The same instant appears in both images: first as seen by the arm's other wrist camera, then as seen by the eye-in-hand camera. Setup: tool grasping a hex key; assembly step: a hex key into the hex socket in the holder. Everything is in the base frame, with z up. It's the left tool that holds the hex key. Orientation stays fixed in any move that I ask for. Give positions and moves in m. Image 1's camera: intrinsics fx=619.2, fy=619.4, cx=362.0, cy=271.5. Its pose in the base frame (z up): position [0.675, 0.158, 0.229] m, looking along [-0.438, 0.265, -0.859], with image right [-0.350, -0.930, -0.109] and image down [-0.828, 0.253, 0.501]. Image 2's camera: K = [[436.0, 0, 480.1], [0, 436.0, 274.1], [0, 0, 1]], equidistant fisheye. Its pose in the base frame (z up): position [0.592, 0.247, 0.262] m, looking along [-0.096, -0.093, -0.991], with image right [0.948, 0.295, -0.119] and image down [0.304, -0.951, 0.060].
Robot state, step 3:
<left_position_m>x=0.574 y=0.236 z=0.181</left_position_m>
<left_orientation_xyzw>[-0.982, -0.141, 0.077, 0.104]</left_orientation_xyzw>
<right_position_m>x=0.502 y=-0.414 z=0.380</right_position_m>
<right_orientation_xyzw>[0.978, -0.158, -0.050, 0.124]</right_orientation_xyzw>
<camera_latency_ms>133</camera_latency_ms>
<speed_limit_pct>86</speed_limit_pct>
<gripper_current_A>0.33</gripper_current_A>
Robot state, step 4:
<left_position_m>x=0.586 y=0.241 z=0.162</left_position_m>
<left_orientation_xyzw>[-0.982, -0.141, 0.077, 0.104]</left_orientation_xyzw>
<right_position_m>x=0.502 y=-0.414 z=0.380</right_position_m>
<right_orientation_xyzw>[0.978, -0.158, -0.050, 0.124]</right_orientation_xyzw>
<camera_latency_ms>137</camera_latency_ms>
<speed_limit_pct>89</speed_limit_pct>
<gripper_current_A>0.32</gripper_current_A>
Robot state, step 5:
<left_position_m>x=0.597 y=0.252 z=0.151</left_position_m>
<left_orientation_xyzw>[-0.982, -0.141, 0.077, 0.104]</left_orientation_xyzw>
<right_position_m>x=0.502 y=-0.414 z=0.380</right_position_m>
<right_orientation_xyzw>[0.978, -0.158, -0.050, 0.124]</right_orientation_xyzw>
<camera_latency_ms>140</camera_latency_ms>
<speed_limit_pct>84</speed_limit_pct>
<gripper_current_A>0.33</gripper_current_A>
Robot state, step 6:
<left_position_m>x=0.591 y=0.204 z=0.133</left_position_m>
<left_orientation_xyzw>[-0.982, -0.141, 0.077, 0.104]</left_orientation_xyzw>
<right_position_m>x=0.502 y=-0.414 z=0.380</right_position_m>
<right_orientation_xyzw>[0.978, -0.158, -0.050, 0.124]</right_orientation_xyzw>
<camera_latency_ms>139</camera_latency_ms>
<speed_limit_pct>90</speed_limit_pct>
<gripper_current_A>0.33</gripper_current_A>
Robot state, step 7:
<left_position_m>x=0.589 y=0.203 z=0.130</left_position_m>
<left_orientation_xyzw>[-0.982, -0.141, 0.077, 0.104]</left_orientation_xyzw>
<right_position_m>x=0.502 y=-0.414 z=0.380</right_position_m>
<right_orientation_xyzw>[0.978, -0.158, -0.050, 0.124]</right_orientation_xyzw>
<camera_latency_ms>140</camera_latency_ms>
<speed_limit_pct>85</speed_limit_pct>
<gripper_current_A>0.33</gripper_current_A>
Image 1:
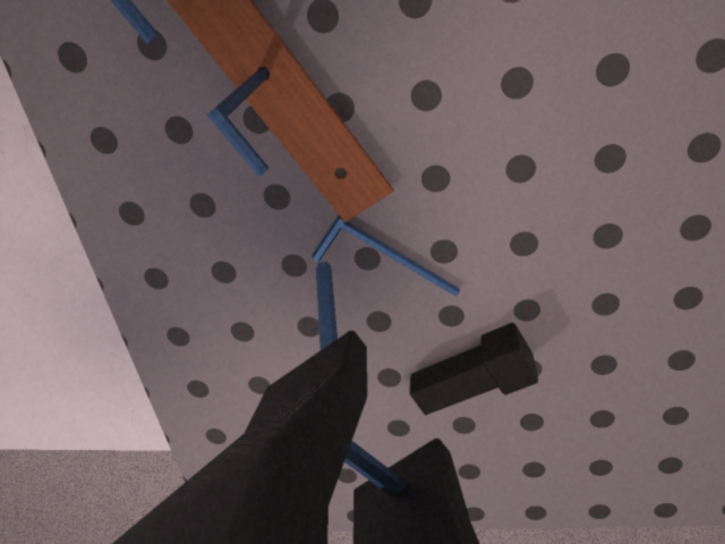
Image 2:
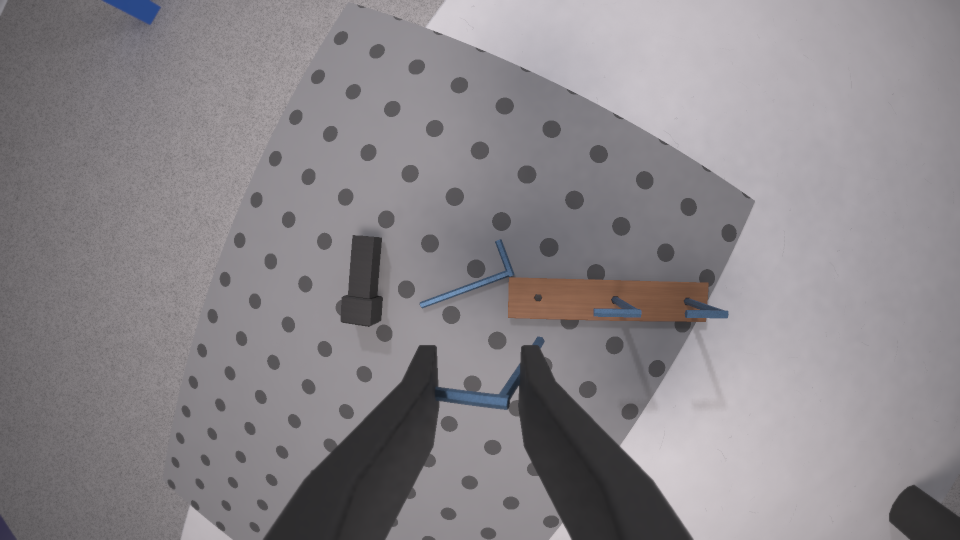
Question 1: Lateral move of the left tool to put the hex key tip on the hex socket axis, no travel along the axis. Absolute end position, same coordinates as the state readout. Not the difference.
x=0.587 y=0.211 z=0.130
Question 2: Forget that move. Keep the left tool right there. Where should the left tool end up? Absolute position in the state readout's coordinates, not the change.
x=0.589 y=0.203 z=0.130
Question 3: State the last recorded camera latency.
140 ms
